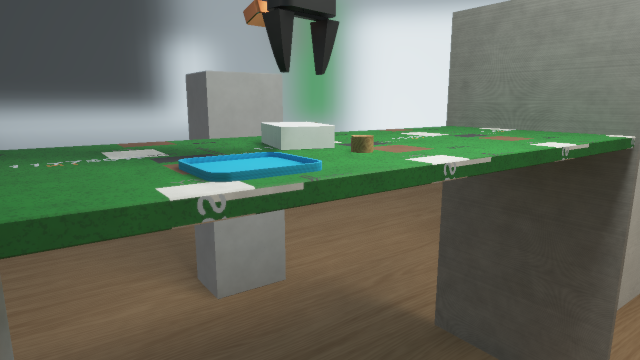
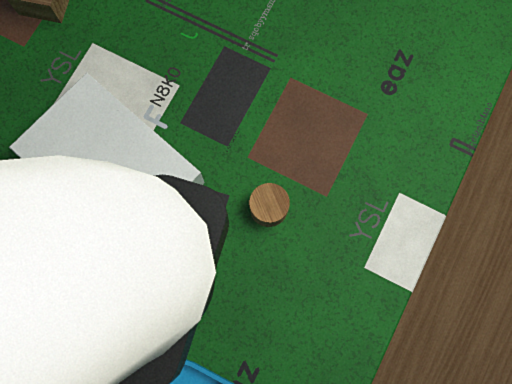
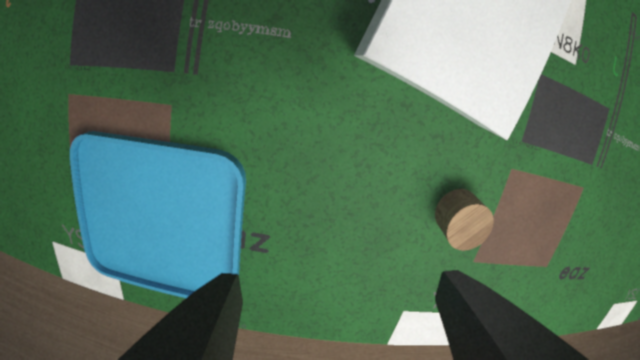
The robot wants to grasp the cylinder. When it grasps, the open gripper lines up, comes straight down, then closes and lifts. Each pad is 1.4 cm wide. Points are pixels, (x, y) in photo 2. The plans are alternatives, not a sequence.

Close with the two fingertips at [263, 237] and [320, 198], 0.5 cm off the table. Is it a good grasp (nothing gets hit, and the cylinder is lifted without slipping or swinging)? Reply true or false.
false

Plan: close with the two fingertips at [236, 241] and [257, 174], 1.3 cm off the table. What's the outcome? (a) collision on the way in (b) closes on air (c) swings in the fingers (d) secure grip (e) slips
e

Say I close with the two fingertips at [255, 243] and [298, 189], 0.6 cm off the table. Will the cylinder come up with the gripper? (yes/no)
yes

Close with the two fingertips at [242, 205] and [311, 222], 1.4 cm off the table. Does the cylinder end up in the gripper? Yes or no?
Yes

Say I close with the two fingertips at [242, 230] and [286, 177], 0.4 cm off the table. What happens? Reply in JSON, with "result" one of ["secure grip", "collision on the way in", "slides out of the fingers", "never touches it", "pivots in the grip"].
{"result": "secure grip"}

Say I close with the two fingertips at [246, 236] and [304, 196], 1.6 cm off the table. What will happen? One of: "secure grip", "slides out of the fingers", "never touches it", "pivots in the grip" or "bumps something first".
secure grip

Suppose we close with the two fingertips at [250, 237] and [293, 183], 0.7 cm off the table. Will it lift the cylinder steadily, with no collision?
Yes.

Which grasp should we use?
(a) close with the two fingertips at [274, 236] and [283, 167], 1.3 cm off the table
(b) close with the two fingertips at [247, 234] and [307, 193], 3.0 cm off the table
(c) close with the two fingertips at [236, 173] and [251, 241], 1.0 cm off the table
(a)
